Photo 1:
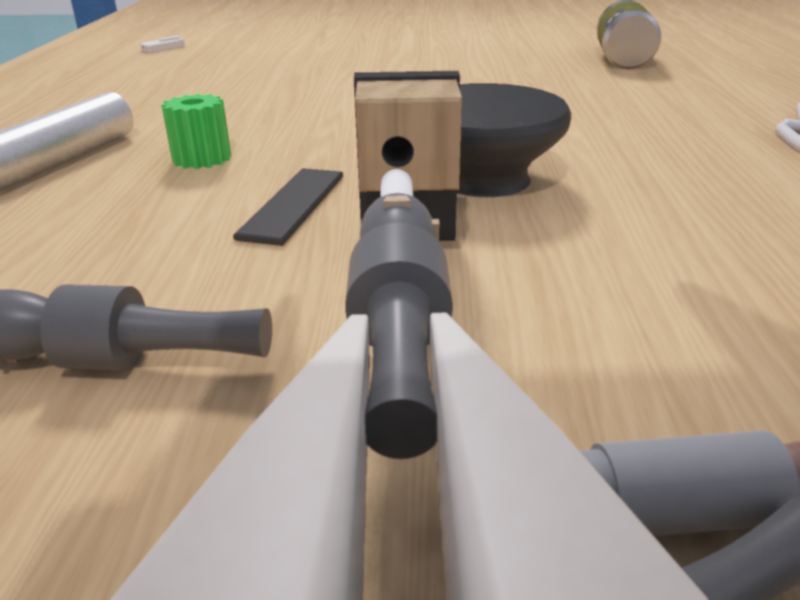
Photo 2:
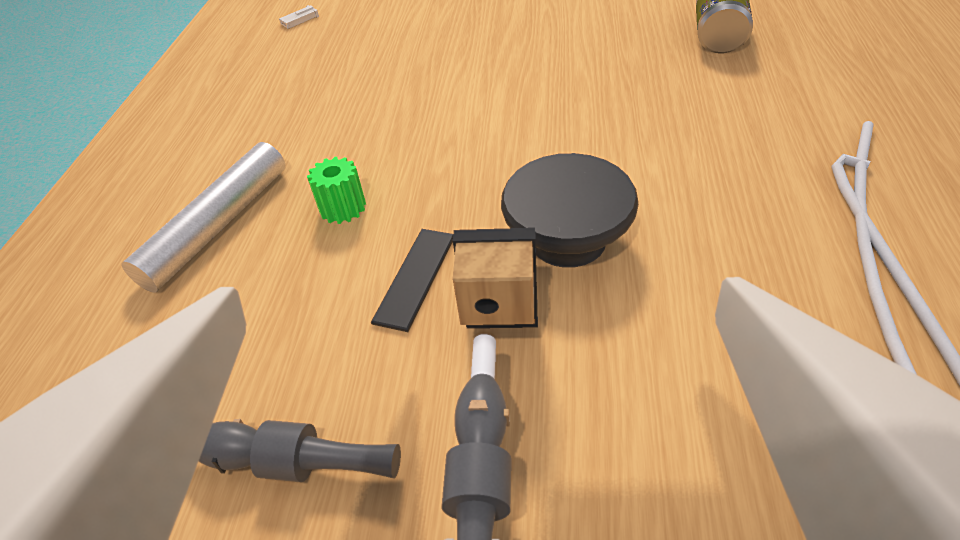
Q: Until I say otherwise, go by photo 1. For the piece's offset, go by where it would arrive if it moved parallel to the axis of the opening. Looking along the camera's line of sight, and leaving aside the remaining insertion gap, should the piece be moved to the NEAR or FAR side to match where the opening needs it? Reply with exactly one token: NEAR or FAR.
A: NEAR
